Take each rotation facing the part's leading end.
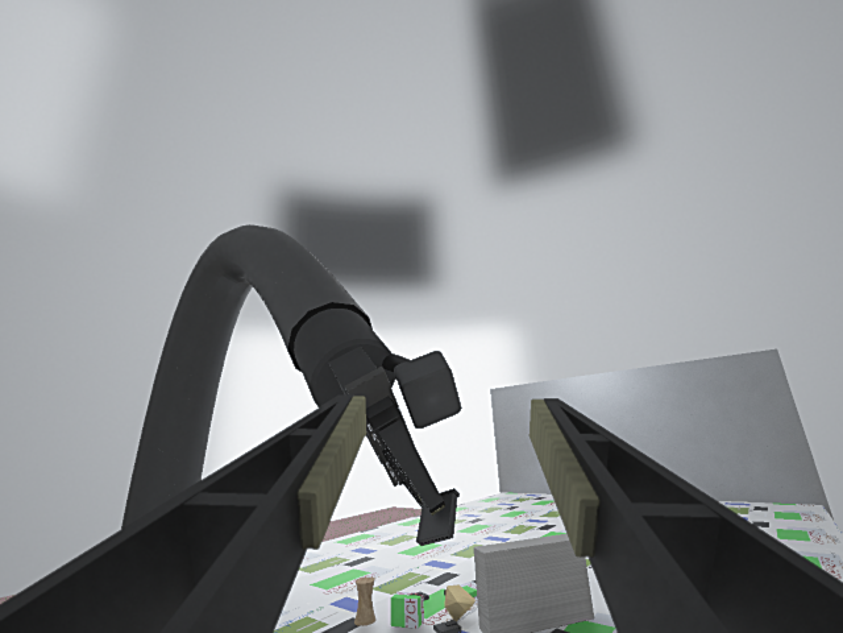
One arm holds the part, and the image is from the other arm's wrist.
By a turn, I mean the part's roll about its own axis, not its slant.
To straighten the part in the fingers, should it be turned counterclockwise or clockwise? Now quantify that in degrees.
clockwise, 23 deg
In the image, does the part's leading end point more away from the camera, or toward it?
toward
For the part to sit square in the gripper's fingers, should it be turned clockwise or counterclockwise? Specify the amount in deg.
clockwise, 23 deg
